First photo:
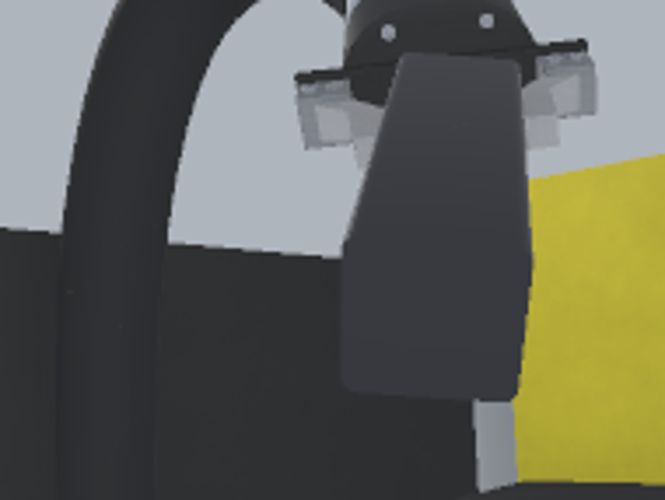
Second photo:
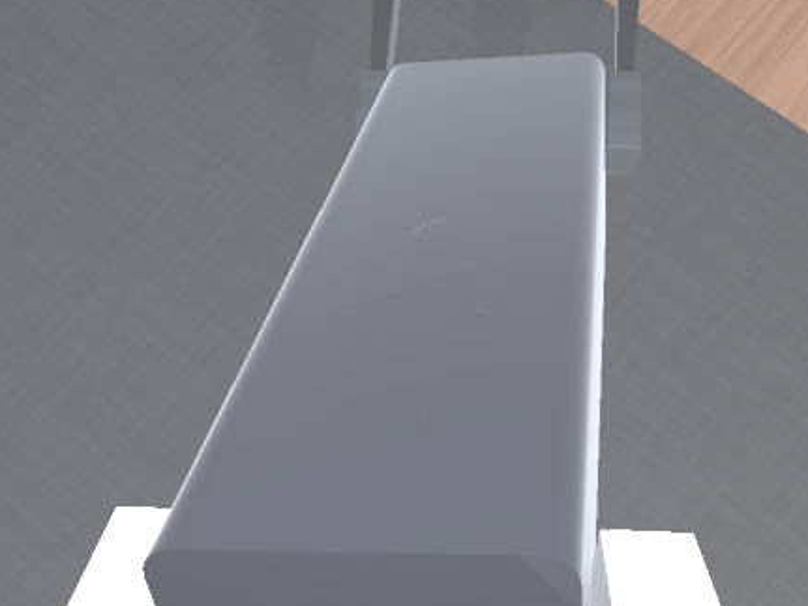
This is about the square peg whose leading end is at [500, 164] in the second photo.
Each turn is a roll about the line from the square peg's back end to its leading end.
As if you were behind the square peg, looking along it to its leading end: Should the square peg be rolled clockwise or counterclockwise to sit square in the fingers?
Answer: clockwise
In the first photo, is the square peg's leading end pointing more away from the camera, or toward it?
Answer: toward
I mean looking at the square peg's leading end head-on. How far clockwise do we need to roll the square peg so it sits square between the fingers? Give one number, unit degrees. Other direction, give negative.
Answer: -9.1
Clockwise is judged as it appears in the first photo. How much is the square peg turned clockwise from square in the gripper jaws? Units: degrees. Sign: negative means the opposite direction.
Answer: 9.1
